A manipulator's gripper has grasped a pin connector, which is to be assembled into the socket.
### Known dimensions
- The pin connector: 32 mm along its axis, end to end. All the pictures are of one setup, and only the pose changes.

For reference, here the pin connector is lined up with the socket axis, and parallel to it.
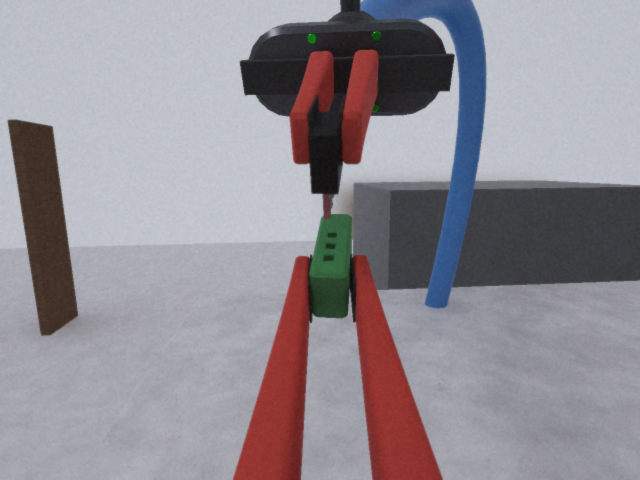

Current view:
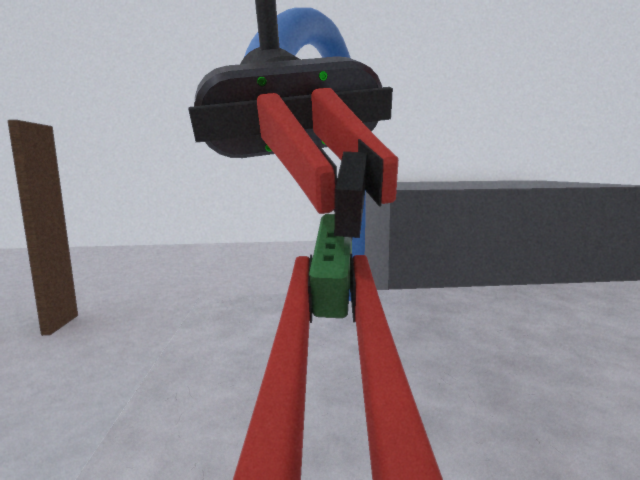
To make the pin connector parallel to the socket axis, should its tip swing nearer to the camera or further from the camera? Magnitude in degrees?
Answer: 7 degrees nearer

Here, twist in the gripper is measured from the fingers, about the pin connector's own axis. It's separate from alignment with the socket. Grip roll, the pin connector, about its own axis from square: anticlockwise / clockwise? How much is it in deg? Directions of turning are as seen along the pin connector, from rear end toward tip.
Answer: 24 degrees clockwise

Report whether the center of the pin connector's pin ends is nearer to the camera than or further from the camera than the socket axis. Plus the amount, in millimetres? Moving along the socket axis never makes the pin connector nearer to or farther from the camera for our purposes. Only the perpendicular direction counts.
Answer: 0.3 mm further

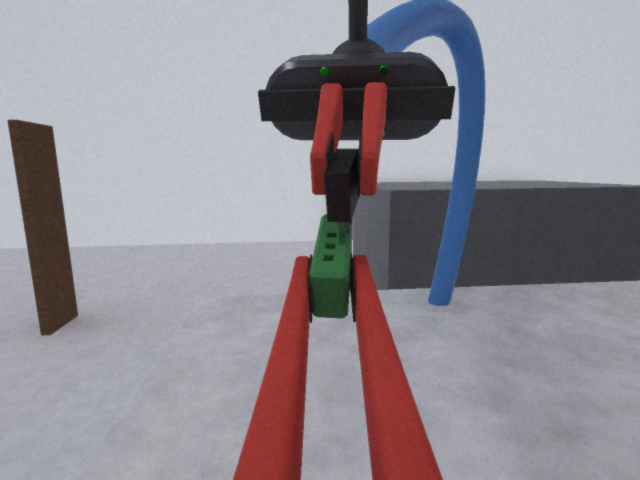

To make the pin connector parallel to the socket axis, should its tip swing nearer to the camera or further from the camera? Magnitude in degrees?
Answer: 2 degrees further

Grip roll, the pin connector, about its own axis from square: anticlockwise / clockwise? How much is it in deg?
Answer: 6 degrees clockwise

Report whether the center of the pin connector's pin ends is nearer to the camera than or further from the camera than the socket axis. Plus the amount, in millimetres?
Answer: 9.0 mm further

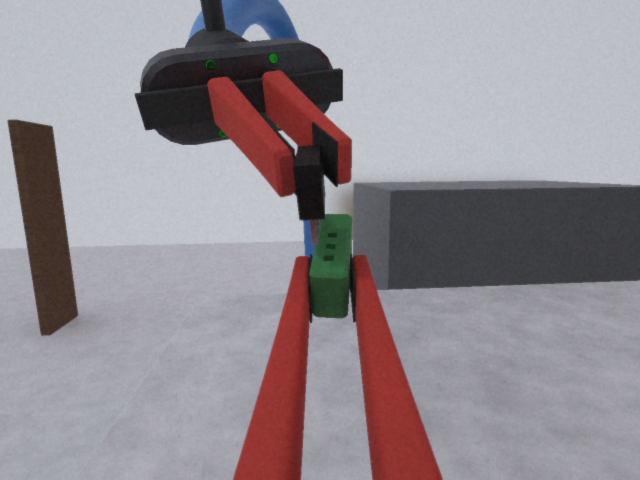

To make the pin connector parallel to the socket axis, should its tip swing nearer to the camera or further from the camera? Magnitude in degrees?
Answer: 6 degrees further

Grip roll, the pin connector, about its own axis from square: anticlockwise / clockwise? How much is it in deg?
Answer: 23 degrees clockwise

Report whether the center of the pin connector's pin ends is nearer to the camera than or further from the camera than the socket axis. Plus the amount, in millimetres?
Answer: 1.1 mm further

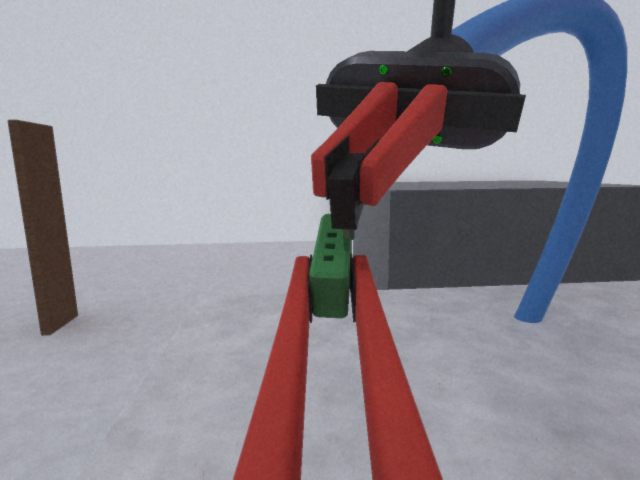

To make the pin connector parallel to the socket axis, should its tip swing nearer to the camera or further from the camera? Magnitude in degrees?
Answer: 2 degrees further

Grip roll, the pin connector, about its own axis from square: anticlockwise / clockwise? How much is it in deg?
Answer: 10 degrees anticlockwise

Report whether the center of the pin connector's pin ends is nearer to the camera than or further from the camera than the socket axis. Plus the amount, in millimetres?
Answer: 4.4 mm further

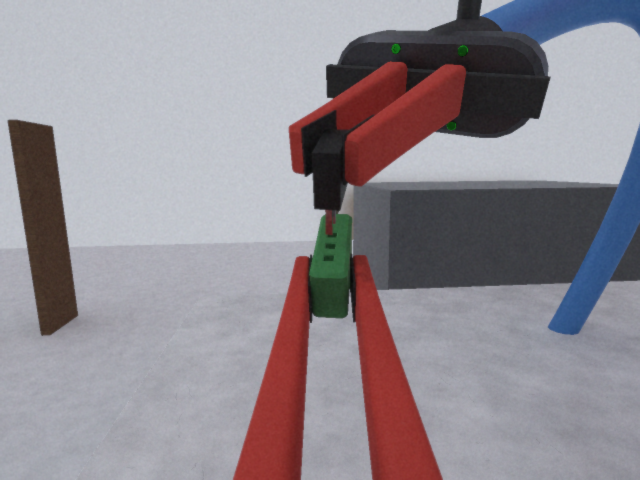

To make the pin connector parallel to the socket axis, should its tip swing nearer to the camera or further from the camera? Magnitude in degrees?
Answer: 2 degrees further

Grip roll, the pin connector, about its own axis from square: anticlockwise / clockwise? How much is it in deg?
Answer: 21 degrees anticlockwise

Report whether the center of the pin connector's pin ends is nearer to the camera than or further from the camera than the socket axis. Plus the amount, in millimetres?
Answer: 1.5 mm nearer

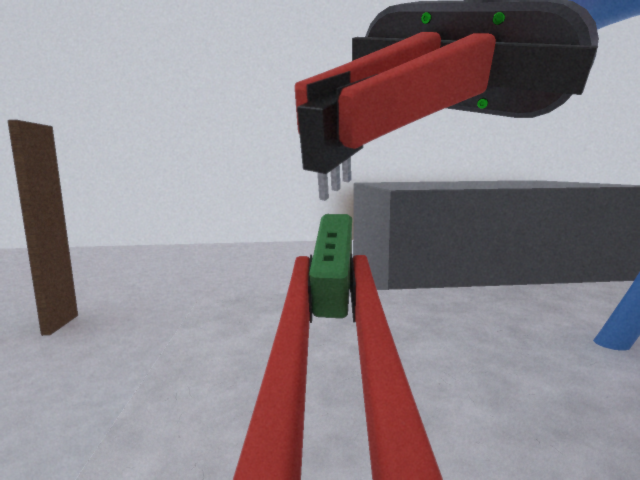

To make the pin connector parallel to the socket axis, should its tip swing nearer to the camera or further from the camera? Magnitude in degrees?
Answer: 1 degree further

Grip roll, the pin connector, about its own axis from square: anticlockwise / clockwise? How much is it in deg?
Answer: 5 degrees anticlockwise

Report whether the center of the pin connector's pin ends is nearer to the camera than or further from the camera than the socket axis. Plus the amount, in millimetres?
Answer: 2.1 mm nearer

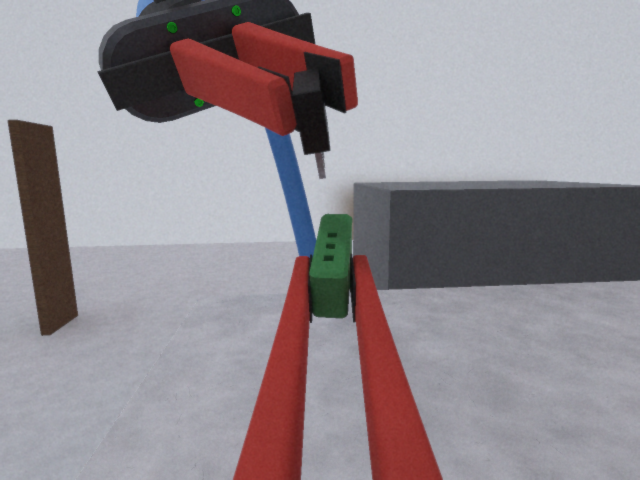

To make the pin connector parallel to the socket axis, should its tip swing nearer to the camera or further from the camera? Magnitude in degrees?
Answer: 4 degrees nearer

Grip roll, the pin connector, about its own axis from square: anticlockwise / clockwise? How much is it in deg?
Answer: 30 degrees clockwise

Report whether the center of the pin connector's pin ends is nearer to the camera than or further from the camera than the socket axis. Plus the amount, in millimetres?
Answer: 9.5 mm further
